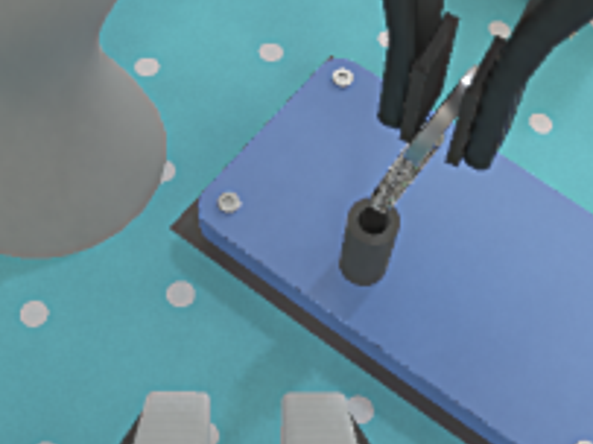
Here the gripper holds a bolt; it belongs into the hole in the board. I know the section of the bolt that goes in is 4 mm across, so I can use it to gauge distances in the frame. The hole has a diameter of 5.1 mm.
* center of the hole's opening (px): [373, 220]
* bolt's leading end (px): [381, 200]
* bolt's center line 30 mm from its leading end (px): [452, 106]
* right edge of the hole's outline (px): [389, 224]
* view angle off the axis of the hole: 28°
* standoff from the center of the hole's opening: 2.8 mm
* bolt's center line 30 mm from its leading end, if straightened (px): [408, 89]
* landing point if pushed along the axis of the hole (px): [379, 208]
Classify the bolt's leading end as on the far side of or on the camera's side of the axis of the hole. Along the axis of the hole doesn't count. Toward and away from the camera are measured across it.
far side
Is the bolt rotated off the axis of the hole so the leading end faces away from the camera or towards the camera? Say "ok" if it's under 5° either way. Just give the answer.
ok
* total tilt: 12°
